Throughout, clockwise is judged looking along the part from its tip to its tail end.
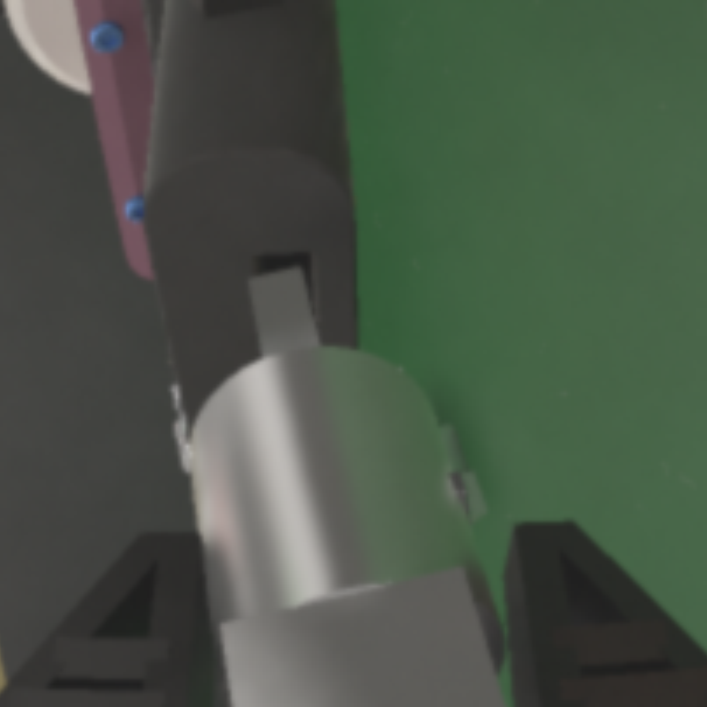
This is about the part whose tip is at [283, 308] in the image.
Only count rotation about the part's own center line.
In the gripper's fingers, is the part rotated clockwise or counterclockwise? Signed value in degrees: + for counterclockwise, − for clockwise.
-7.4
